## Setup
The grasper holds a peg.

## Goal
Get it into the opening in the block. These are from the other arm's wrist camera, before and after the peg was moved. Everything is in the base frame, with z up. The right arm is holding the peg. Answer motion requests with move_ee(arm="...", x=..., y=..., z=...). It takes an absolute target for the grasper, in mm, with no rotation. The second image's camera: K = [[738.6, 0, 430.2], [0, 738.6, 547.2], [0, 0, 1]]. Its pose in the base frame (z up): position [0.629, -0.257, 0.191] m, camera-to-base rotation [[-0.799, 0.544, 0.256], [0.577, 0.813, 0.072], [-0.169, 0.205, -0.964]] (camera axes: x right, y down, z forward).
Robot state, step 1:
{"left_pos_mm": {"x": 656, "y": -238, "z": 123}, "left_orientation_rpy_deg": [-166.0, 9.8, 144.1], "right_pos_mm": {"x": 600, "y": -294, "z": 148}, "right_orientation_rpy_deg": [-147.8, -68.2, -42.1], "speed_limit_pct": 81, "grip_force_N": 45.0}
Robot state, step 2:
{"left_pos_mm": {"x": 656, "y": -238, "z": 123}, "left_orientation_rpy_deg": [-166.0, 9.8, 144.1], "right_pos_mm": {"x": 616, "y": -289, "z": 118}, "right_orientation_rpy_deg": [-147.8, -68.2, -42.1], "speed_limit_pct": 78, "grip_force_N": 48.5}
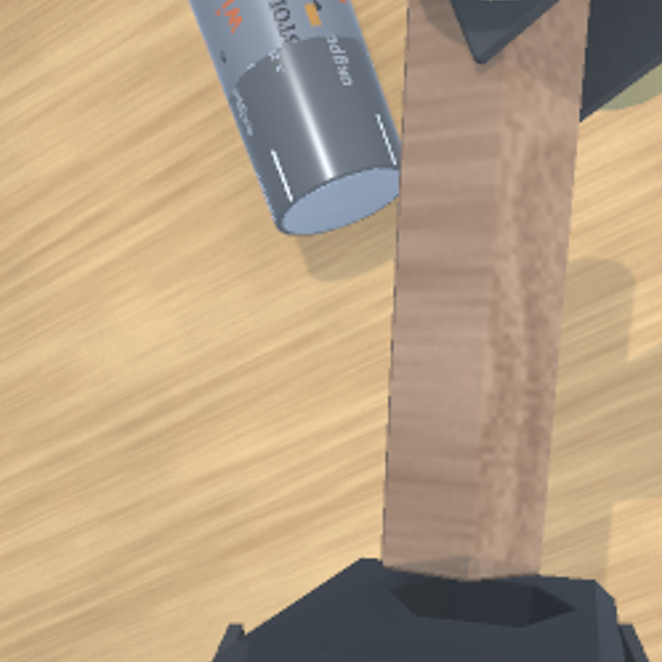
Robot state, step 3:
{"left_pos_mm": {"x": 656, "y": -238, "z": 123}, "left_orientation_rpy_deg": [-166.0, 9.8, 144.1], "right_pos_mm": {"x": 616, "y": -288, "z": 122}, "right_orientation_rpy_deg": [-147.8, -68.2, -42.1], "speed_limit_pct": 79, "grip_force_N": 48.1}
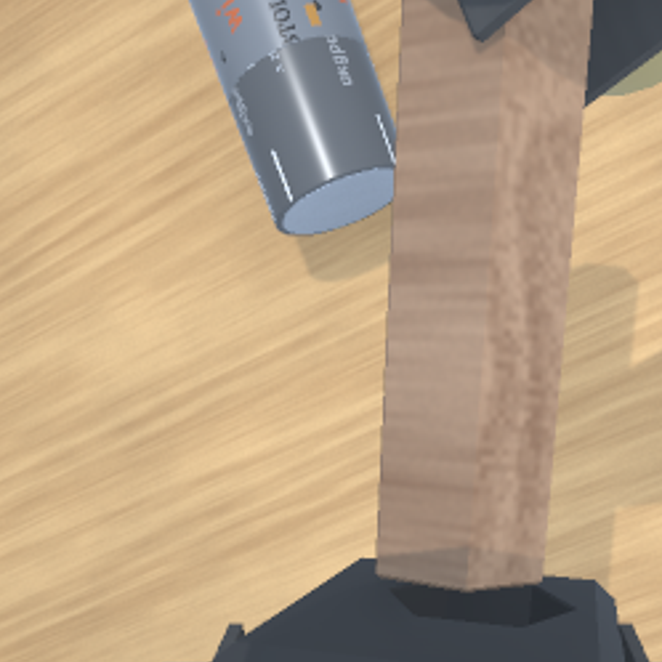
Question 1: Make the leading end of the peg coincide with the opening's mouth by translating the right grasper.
move_ee(arm="right", x=615, y=-285, z=122)
